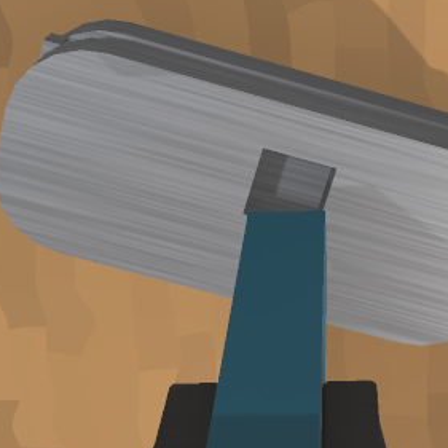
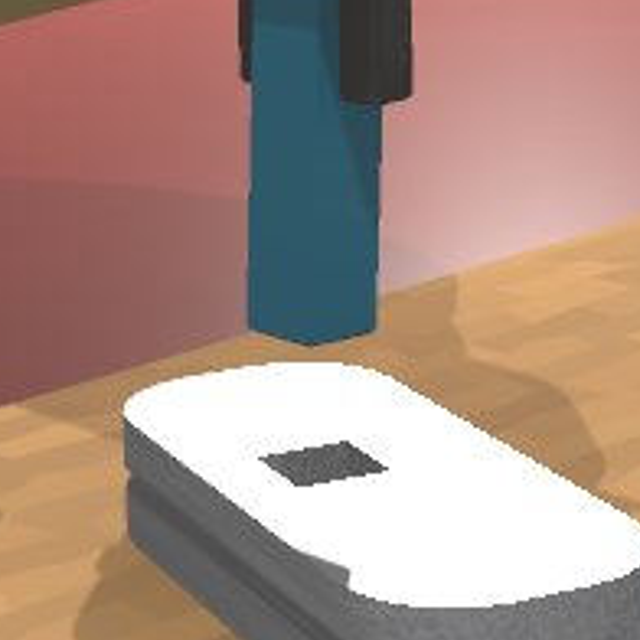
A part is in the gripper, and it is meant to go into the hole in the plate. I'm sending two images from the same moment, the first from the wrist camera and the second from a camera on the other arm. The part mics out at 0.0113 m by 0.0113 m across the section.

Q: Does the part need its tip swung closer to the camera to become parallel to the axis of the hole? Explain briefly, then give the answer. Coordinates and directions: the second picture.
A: If it were straight, the part would be seen about 73° from end-on
It's seen about 75° from end-on
Its back end leans 75 - 73 = 2° farther from the camera, so its tip points closer to the camera
Final answer: no
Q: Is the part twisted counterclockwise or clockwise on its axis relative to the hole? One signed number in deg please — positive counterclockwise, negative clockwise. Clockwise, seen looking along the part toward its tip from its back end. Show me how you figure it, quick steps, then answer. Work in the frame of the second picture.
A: Across its tip, its midline runs from (280, 339) to (340, 326)
Matched to the hole, that would run from (273, 336) to (347, 329)
So it's rolled about 18° counterclockwise
Final answer: +18
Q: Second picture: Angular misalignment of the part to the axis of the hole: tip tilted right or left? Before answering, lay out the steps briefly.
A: Tip at (311, 332)
30 mm back along its center line: (317, 92)
If it were straight, that would be at (305, 93)
The difference has a component of 12.1 px right
At about 8.27 px/mm, that's 12.1 / 8.27 = 1.5 mm
Its back end leans asin(1.5 / 30) = 3° that way, so its tip points left
Final answer: left
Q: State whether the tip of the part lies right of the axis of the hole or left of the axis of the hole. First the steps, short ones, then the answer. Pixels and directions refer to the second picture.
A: Tip at (311, 332), hole at (323, 463)
Gap along the axis ≈ 17.0 mm
Pushed straight in, it lands at (314, 464)
Its miss has a component of 9.0 px left
Scale that way ≈ 8.05 px/mm
Offset = 9.0 / 8.05 = 1.1 mm
Final answer: left
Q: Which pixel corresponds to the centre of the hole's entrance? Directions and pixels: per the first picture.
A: (289, 191)
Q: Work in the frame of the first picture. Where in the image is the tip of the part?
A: (288, 241)
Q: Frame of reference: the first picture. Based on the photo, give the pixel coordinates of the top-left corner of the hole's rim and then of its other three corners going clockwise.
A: (263, 147), (337, 168), (315, 233), (242, 214)
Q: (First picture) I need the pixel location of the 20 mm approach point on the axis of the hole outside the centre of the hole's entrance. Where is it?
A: (282, 257)
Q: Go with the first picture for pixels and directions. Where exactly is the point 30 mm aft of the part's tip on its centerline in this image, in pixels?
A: (274, 395)
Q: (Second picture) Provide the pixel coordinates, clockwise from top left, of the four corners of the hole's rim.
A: (254, 457), (346, 440), (393, 470), (298, 488)
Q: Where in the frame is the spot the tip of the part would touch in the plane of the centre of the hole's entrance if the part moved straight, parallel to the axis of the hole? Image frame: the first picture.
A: (293, 186)
